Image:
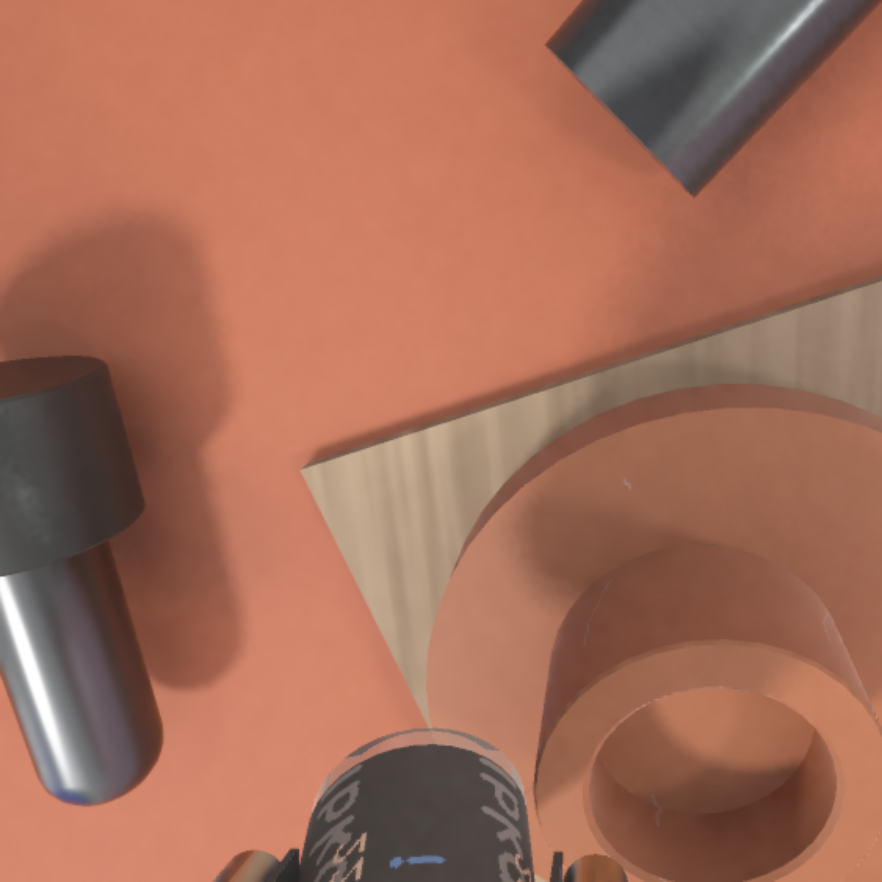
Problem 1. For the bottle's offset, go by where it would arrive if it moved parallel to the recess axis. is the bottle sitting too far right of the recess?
no

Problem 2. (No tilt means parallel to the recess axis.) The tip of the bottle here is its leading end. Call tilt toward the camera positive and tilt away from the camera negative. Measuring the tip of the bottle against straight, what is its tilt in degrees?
-2°

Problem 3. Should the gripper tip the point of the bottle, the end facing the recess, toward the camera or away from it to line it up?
Toward the camera

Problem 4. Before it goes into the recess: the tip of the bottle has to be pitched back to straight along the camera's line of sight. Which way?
Toward the lens

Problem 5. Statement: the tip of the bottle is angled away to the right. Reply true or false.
false

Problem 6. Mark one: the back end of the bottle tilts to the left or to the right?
right

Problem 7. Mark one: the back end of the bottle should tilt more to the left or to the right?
left
